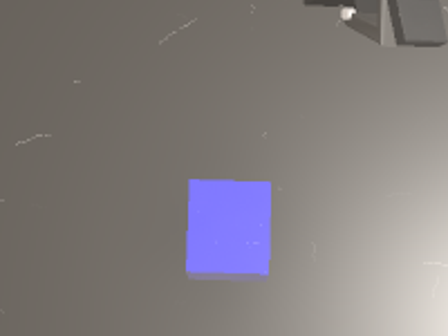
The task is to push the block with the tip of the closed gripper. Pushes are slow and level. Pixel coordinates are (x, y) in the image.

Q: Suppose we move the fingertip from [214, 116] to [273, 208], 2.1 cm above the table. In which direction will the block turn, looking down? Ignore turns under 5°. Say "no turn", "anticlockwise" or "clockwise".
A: clockwise
